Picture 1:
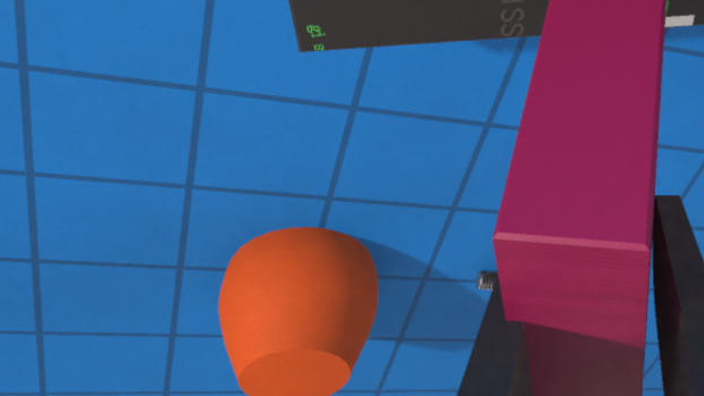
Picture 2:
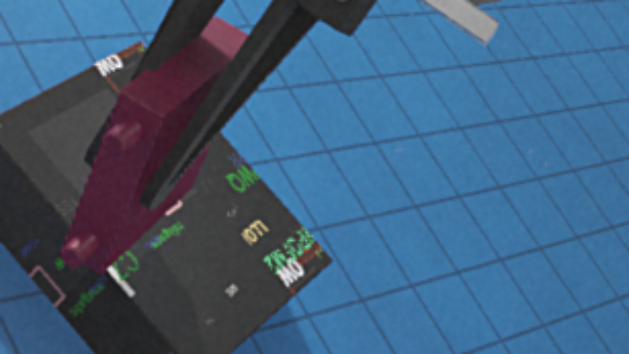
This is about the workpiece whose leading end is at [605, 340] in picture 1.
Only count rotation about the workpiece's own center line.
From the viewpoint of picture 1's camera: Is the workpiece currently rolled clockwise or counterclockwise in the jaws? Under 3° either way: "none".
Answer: Clockwise
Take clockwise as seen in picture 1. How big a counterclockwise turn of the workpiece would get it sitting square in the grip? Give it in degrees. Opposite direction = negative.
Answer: 6
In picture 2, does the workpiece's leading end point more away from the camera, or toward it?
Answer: Toward
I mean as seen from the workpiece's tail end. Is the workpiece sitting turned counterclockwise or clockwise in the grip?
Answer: Clockwise
